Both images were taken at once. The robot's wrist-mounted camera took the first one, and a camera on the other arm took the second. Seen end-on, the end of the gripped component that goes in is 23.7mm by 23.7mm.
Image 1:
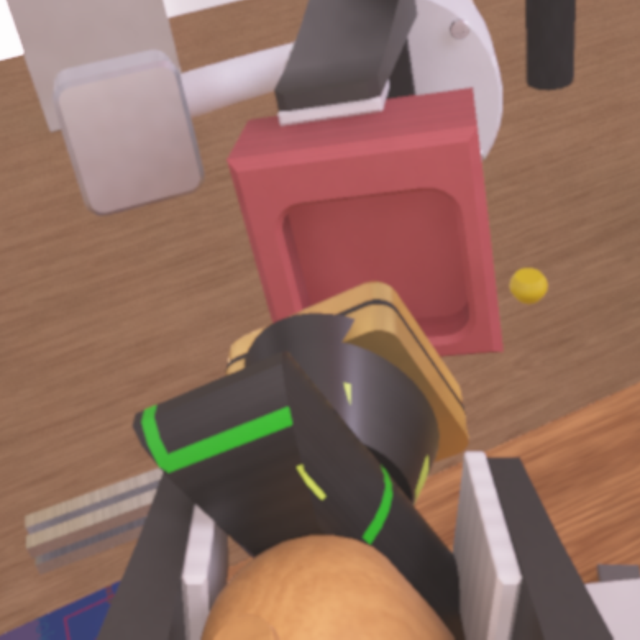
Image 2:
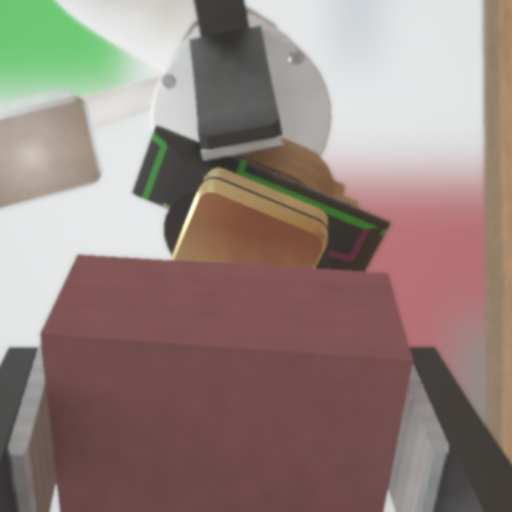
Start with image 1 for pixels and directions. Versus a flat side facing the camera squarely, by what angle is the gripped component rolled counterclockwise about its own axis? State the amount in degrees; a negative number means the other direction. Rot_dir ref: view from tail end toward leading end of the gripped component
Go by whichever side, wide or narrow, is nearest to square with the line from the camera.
29

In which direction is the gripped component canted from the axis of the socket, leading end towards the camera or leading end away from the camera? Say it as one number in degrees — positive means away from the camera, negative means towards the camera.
-4

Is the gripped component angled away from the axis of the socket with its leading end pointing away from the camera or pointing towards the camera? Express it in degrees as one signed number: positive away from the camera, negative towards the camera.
-4

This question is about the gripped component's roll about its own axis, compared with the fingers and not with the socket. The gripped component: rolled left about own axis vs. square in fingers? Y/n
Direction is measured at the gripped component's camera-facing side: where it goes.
Yes

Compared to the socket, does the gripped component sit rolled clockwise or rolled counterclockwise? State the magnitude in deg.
19 deg counterclockwise

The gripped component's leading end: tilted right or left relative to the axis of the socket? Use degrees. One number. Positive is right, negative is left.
-6

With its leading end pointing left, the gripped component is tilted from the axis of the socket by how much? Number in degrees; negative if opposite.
6
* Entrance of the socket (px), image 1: (376, 276)
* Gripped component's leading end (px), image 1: (346, 366)
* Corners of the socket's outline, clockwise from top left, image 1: (275, 211), (452, 190), (472, 337), (311, 350)
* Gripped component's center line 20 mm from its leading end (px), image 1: (347, 493)
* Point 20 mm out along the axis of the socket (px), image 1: (367, 356)
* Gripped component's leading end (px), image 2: (240, 266)
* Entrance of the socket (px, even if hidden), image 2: (240, 370)
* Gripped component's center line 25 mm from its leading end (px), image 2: (256, 209)
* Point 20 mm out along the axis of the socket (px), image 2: (245, 288)
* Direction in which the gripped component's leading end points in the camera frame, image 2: [-0.18, 0.34, -0.92]
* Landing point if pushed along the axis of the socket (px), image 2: (235, 357)
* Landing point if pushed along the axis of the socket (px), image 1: (361, 272)

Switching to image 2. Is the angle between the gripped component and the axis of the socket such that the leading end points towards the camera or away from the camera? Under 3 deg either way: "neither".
Towards

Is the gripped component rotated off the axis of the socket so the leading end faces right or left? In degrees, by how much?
6 deg left

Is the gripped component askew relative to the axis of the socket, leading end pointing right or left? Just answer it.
Left
